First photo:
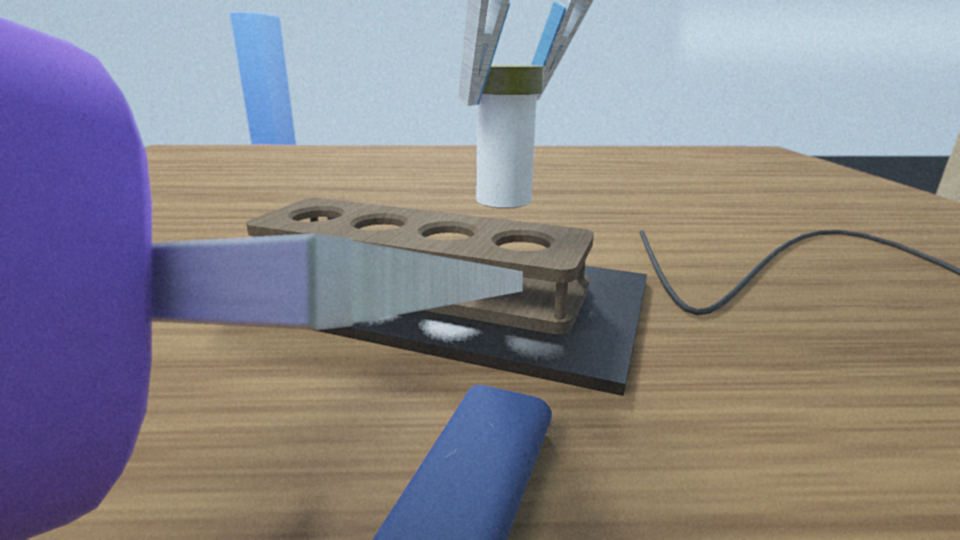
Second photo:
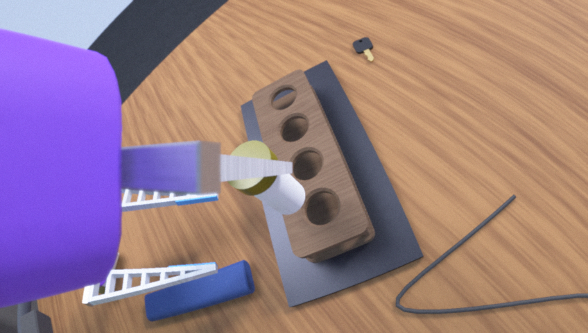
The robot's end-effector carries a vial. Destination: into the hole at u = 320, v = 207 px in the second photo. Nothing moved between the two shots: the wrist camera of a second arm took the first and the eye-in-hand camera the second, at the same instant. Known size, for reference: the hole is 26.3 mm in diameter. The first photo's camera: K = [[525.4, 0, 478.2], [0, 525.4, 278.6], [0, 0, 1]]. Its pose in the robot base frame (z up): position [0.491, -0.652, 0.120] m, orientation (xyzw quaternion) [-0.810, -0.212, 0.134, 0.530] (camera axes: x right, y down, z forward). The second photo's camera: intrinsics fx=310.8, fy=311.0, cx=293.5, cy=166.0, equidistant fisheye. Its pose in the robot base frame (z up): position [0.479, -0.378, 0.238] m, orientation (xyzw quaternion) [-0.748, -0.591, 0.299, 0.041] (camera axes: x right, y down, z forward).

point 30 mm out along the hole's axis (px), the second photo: (305, 192)
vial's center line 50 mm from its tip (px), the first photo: (507, 80)
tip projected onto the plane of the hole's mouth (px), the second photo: (301, 207)
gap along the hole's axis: 0.022 m
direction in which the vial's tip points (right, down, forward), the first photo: [-0.01, 0.92, 0.40]
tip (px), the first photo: (504, 201)
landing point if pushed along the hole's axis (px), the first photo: (502, 247)
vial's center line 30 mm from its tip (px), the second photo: (268, 181)
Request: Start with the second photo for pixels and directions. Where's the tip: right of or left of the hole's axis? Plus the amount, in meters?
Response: left, 0.015 m
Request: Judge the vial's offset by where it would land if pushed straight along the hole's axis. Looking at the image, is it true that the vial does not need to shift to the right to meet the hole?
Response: No
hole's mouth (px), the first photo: (523, 239)
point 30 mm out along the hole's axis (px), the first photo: (525, 177)
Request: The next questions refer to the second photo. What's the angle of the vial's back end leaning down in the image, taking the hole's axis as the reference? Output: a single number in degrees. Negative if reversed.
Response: 0
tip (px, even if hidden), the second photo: (289, 198)
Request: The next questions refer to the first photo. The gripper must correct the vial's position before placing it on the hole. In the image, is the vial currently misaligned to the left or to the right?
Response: To the left
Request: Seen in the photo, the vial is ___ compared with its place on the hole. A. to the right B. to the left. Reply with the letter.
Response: B
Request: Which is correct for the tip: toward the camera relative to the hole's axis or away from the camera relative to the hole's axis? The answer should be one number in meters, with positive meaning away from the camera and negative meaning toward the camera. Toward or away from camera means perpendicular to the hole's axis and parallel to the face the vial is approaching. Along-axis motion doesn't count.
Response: -0.012
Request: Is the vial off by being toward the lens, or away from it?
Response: Toward the lens, 12 mm.
